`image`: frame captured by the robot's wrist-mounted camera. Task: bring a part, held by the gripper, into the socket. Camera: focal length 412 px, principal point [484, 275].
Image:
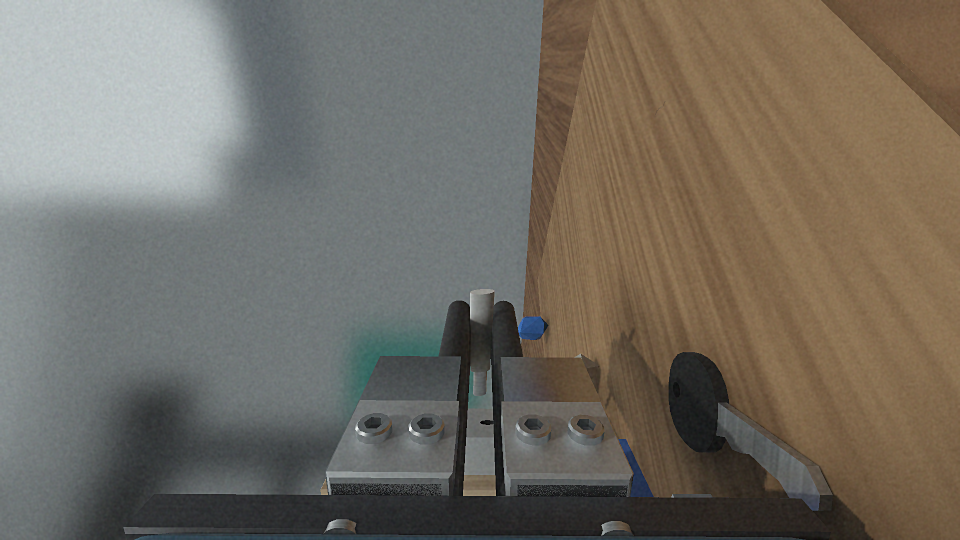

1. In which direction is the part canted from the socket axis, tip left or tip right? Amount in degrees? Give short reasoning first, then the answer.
Tip at [479, 393]
30 mm back along its center line: [481, 332]
If it were straight, that would be at [480, 310]
The difference has a component of 1.5 px right
At about 3.34 px/mm, that's 1.5 / 3.34 = 0.4 mm
Its back end leans asin(0.4 / 30) = 1° that way, so its tip points left
=> 1° left

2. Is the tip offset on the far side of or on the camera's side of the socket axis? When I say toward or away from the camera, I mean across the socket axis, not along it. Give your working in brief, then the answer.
Tip at [479, 393], socket at [487, 422]
Gap along the axis ≈ 6.9 mm
Pushed straight in, it lands at [479, 411]
Its miss has a component of 10.9 px away from the camera
Scale that way ≈ 1.91 px/mm
Offset = 10.9 / 1.91 = 5.7 mm
=> far side

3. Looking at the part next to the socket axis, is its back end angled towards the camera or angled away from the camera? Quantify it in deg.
22° towards

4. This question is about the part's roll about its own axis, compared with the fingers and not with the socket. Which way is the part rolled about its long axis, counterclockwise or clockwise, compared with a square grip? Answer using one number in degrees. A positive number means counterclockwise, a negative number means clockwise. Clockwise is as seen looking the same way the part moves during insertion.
7

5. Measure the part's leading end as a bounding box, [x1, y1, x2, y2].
[473, 391, 486, 396]

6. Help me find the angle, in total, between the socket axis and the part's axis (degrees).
22

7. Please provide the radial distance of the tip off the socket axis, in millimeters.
6.4
